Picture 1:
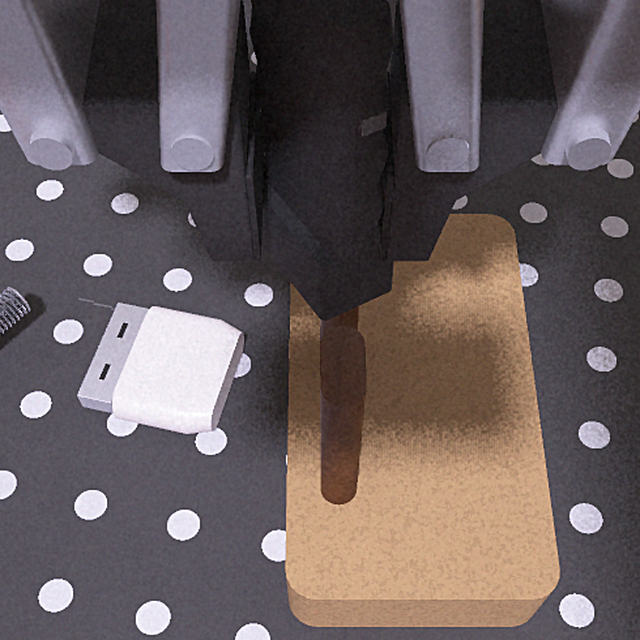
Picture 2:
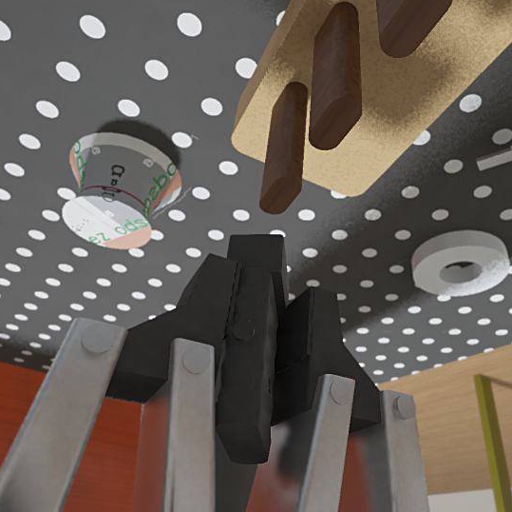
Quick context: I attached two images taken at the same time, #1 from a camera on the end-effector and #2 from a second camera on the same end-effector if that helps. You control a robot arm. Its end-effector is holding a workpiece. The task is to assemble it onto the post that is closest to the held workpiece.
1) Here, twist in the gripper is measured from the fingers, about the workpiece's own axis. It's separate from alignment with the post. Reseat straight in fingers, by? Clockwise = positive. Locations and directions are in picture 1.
+31°
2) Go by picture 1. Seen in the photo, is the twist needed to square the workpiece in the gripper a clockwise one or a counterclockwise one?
It's a clockwise twist.
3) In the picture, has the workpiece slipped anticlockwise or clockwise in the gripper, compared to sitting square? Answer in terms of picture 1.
anticlockwise
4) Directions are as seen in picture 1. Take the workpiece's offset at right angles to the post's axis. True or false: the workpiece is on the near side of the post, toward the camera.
False
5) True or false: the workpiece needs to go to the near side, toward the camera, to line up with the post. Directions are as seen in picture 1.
True
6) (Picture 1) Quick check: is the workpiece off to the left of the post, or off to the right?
It's off to the left.
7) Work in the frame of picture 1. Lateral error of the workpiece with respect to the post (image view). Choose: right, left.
Left
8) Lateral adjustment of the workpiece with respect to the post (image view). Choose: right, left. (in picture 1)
Right
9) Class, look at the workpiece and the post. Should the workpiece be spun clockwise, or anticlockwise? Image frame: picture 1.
clockwise
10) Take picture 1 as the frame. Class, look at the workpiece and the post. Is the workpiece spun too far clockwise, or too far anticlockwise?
anticlockwise
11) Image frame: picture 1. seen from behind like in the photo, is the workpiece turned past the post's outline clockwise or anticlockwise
anticlockwise
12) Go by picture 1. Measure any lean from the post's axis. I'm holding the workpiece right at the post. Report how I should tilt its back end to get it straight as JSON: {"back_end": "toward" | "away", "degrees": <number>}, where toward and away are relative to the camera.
{"back_end": "toward", "degrees": 6}
